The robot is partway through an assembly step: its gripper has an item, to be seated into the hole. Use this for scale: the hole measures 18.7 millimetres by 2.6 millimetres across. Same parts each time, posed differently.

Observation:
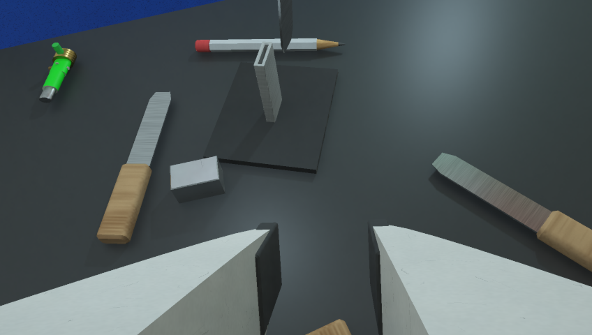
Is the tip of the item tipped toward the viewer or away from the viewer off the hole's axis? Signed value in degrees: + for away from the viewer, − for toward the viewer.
5

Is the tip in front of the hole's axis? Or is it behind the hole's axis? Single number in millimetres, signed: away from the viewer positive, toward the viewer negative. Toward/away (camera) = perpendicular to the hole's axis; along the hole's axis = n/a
-4.8

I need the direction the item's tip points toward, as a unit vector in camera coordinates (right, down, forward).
[0.02, 0.50, 0.87]

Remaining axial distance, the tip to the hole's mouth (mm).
6.5 mm

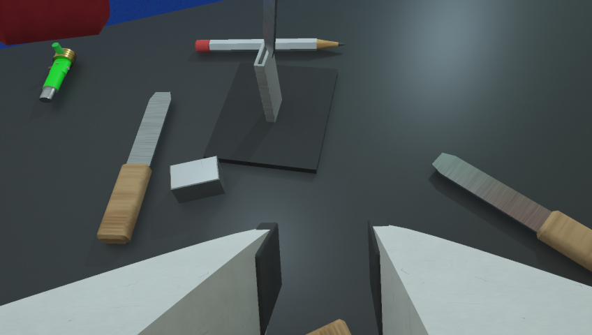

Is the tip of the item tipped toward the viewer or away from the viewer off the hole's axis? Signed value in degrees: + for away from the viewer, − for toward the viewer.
3

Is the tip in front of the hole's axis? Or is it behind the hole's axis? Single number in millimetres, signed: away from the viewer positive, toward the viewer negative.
-2.7

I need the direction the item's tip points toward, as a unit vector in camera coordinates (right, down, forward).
[-0.07, 0.54, 0.84]

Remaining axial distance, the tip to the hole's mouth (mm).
2.9 mm

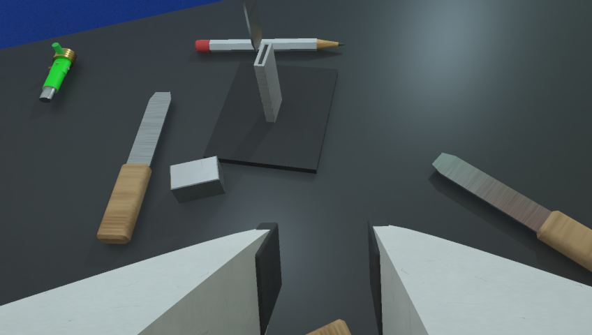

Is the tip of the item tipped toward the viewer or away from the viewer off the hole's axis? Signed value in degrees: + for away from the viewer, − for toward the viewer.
0

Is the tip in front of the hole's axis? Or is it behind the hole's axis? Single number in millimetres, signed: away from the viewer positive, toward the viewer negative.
1.7

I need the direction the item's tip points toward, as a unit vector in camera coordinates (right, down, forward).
[0.09, 0.57, 0.82]

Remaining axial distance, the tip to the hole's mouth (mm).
5.1 mm

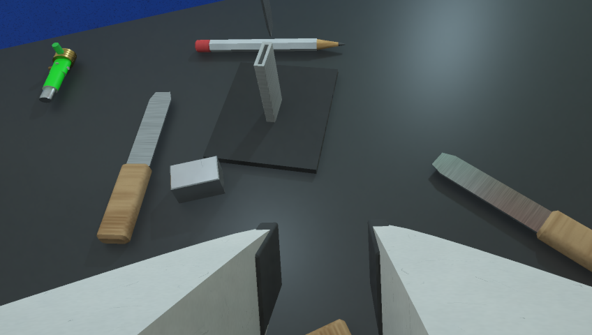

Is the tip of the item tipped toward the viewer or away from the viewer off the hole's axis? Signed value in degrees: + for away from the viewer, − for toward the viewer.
-6

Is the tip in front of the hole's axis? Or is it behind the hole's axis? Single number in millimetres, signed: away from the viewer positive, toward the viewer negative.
2.2

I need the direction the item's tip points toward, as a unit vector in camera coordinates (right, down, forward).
[0.14, 0.64, 0.75]

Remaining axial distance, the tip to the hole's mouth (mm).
14.0 mm

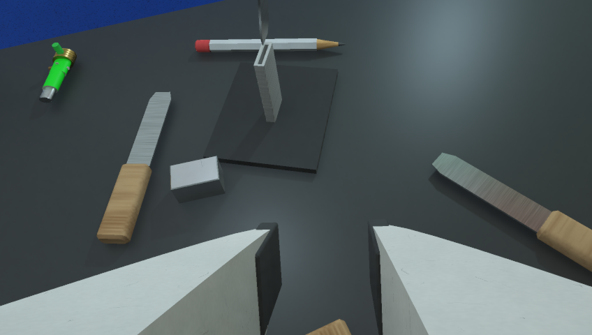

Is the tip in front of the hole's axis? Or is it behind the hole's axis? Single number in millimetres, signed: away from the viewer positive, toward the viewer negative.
-1.2

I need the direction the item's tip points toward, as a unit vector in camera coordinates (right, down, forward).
[-0.02, 0.57, 0.82]

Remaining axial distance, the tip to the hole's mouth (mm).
11.6 mm

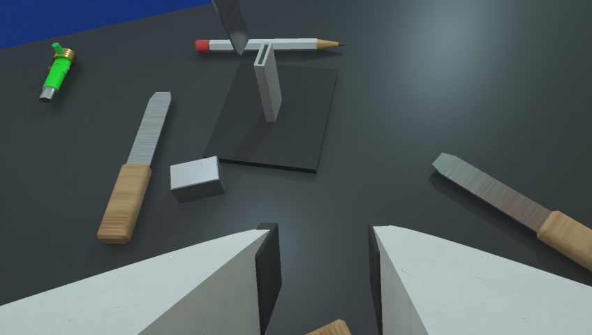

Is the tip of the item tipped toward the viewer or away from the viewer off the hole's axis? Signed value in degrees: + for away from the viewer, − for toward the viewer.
14

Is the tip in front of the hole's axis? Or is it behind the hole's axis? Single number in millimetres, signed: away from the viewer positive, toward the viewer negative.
4.5

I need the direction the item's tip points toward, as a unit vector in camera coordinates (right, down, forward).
[0.14, 0.34, 0.93]

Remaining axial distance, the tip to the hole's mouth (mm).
3.9 mm

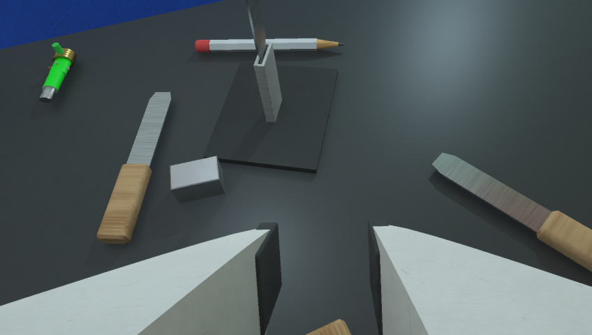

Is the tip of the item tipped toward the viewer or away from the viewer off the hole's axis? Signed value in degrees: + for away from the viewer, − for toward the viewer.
0

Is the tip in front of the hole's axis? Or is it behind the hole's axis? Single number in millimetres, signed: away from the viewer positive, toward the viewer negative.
0.0

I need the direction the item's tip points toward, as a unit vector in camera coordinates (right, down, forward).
[0.09, 0.57, 0.82]

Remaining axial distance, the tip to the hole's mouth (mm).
0.1 mm
